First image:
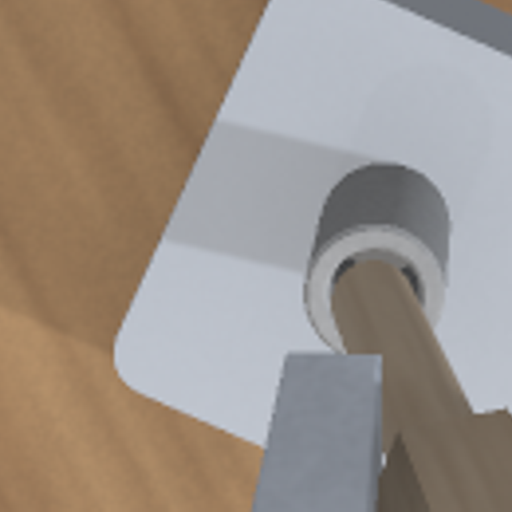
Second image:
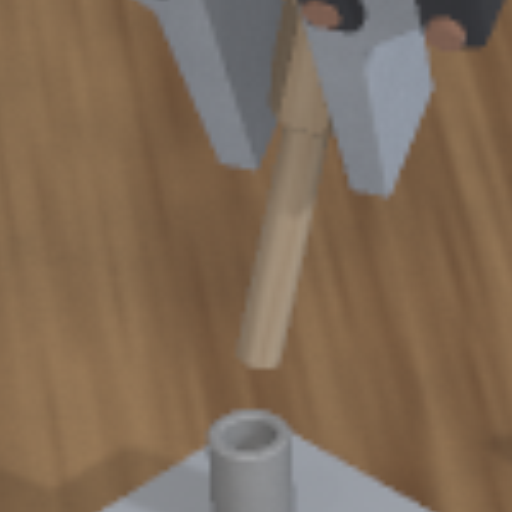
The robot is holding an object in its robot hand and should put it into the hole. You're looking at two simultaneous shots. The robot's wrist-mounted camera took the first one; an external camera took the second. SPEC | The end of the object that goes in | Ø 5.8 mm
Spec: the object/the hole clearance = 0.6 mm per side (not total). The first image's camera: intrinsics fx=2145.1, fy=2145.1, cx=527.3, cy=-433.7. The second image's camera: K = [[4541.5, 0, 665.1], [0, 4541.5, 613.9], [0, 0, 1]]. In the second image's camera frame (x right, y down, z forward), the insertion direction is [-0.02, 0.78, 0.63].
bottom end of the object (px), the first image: [371, 301]
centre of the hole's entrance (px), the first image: [374, 295]
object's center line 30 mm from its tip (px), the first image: [440, 459]
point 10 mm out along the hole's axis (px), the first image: [365, 350]
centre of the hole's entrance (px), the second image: [249, 432]
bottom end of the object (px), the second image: [258, 355]
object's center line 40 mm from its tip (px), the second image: [313, 94]
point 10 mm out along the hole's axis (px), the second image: [245, 370]
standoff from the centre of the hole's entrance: 9.9 mm
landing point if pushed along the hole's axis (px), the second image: [261, 417]
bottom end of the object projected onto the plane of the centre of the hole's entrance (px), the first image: [379, 249]
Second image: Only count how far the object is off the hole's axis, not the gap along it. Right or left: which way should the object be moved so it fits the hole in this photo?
left
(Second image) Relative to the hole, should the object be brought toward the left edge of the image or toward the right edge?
It should be brought toward the left edge.
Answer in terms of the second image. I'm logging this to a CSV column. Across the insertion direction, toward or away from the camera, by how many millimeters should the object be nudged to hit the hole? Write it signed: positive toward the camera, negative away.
3.1
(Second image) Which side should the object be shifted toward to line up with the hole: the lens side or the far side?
the lens side
